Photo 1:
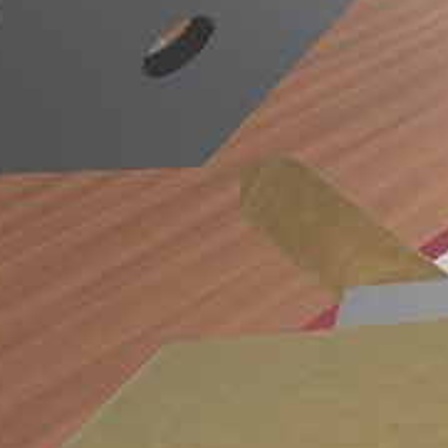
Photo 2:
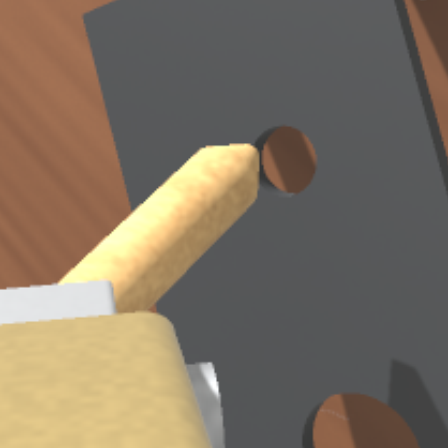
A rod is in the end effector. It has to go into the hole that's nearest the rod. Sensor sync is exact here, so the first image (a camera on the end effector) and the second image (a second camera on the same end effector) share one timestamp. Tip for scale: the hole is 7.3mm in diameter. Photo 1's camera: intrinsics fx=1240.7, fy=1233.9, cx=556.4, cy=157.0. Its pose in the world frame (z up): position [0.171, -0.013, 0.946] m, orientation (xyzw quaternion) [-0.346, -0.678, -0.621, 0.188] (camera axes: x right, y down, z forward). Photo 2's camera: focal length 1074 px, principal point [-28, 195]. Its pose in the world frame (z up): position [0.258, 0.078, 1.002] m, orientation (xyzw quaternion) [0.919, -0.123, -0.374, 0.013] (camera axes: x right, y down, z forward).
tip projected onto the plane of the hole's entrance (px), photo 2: [308, 143]
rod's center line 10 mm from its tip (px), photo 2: [186, 215]
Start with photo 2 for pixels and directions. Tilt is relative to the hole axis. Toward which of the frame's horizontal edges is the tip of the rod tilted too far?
Toward the top edge
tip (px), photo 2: [250, 153]
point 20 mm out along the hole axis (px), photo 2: [176, 181]
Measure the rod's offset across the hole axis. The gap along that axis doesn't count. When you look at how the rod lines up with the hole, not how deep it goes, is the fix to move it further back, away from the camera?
Yes
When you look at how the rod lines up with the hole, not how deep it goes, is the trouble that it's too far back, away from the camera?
No
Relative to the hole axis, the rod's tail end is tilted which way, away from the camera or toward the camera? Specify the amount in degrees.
15° away
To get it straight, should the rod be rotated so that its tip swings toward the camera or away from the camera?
Away from the camera
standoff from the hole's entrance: 11.8 mm
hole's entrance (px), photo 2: [282, 161]
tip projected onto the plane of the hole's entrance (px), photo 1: [161, 74]
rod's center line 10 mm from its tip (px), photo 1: [318, 227]
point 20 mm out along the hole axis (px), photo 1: [334, 216]
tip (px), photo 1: [250, 172]
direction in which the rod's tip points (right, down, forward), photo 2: [0.68, -0.57, 0.46]
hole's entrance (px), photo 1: [179, 47]
